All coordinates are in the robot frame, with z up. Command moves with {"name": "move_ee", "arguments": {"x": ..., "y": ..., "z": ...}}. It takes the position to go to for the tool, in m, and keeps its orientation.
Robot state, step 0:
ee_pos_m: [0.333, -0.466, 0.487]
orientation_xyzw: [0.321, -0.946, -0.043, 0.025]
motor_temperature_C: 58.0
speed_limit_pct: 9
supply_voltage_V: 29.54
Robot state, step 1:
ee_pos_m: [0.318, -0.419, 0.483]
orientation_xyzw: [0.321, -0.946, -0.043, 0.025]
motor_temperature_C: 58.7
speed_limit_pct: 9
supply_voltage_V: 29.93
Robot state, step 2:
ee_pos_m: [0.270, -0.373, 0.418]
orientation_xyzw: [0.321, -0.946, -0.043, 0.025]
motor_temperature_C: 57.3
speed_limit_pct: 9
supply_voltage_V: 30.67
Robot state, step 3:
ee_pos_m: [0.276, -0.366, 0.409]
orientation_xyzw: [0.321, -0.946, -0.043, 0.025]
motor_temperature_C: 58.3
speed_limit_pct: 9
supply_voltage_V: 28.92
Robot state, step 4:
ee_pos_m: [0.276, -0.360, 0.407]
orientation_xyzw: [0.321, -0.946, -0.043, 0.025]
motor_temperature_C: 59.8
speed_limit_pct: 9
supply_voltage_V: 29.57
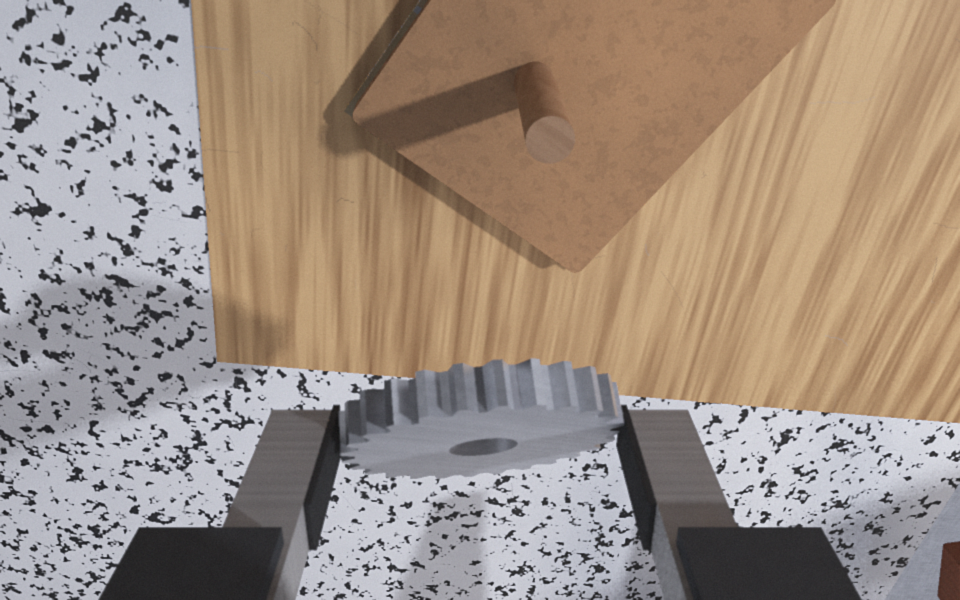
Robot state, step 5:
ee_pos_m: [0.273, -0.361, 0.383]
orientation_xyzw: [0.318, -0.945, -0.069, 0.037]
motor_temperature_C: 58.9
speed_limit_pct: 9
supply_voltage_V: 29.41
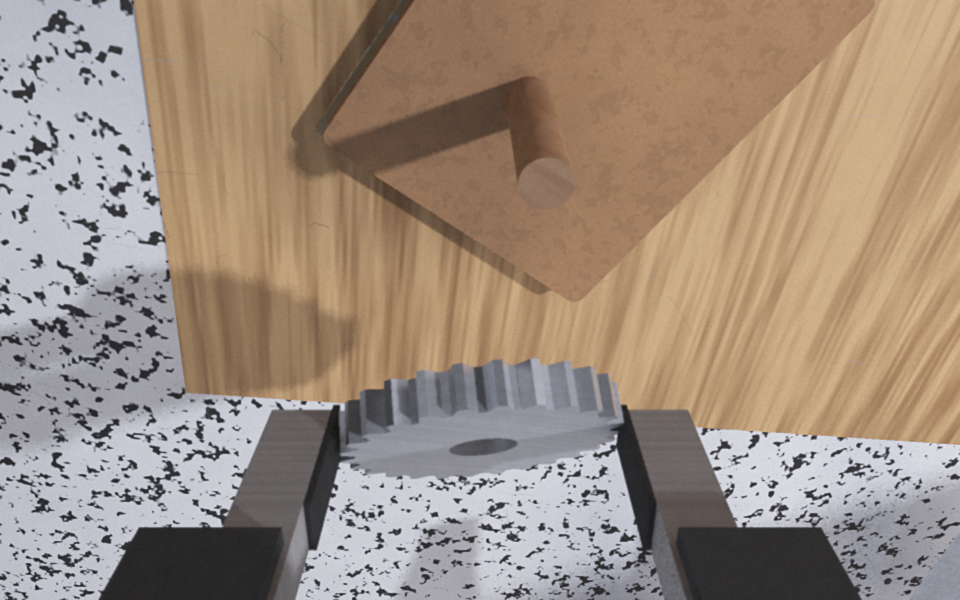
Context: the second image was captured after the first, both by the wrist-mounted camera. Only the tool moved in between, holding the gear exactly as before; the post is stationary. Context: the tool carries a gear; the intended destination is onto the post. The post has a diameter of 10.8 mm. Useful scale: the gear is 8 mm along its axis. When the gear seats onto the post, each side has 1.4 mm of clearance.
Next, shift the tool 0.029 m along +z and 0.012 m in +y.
{"name": "move_ee", "arguments": {"x": 0.273, "y": -0.349, "z": 0.412}}

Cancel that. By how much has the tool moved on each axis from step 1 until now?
[-0.045, 0.058, -0.100]

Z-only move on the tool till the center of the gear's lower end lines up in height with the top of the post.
{"name": "move_ee", "arguments": {"x": 0.273, "y": -0.361, "z": 0.367}}
